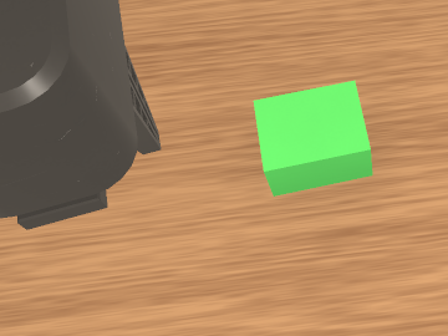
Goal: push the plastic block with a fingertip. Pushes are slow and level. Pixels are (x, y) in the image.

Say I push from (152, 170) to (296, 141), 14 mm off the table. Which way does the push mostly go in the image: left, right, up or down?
right

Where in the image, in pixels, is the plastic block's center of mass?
(314, 138)

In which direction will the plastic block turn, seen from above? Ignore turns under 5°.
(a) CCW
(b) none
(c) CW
b
